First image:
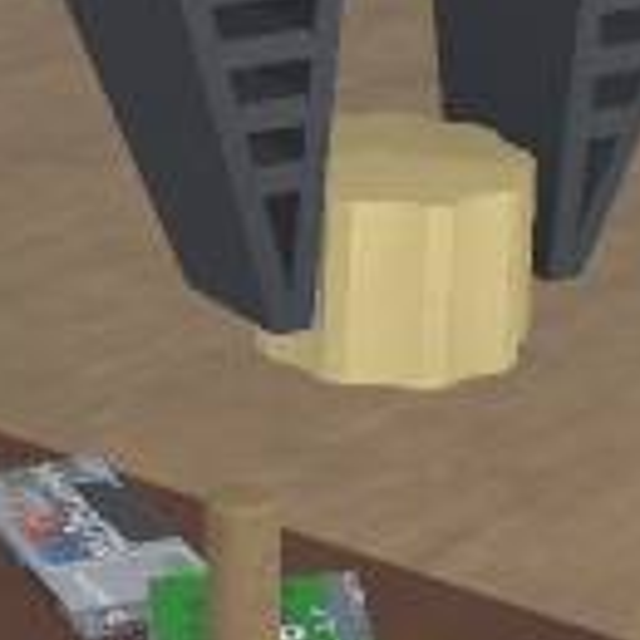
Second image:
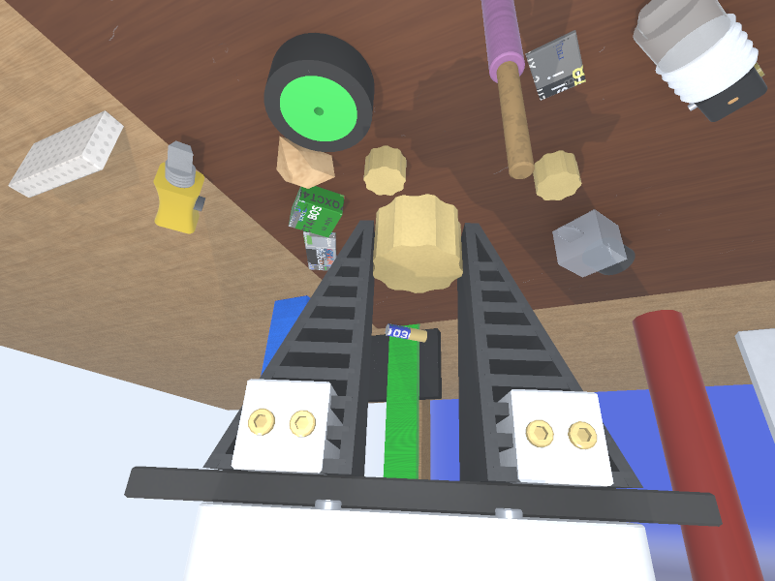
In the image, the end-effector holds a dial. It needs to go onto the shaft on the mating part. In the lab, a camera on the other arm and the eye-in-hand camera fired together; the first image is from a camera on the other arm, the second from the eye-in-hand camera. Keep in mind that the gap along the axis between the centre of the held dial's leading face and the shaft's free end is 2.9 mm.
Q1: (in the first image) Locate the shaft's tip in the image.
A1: (243, 494)

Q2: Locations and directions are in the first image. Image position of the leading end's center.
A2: (386, 335)

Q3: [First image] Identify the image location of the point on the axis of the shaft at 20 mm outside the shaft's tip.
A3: (245, 264)

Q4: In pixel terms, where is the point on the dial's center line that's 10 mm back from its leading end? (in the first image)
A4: (390, 232)

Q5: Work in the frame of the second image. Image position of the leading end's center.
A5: (417, 222)

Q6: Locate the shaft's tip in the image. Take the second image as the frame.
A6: (521, 172)

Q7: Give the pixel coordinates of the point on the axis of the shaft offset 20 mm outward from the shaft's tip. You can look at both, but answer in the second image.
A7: (531, 235)

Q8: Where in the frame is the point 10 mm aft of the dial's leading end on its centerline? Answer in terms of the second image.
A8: (417, 249)

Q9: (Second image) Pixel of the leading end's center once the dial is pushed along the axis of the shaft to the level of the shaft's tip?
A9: (417, 214)

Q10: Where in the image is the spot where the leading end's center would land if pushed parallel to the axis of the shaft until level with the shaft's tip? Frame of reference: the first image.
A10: (386, 365)

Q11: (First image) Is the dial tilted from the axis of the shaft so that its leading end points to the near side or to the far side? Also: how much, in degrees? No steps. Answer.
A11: 1° to the far side

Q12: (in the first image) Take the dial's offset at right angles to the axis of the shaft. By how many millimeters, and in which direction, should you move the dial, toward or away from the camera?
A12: 29.7 mm toward the camera

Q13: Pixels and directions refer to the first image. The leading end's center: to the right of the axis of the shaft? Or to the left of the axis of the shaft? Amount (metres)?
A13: 0.0123 m right

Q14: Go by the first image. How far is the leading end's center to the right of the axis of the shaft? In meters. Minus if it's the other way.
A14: 0.0123

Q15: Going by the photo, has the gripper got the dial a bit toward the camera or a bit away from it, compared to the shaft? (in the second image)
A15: A bit away from the camera, 13.3 mm.

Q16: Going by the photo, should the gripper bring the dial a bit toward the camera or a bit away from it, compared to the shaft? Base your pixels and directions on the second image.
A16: A bit toward the camera, 13.3 mm.

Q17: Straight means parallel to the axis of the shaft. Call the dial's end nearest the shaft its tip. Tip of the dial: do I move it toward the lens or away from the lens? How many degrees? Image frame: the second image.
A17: Toward the lens, 2°
